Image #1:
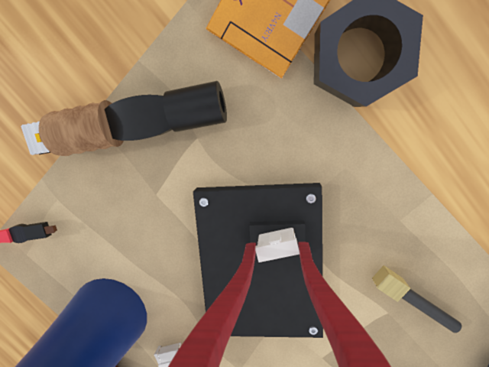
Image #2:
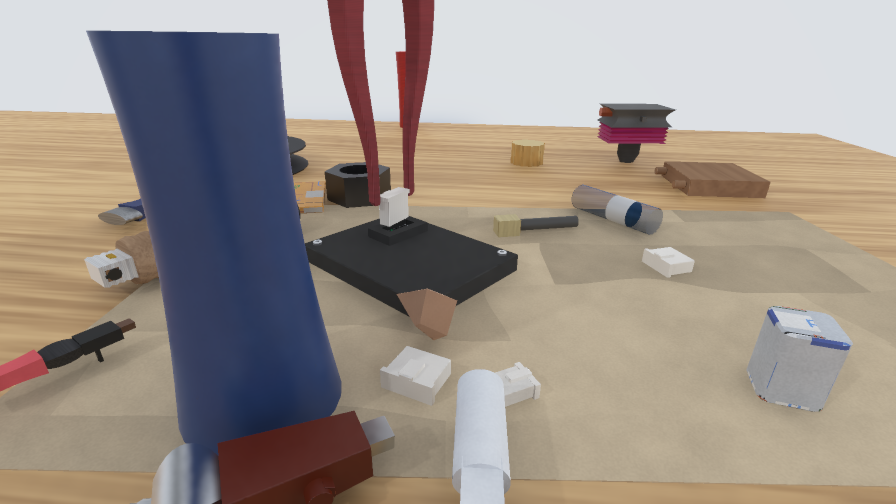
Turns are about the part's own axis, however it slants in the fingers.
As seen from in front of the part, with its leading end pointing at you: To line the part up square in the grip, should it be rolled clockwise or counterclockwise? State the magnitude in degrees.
Counterclockwise, 11.6°

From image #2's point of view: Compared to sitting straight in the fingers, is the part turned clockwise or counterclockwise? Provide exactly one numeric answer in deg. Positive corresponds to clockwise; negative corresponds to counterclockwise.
-11.6
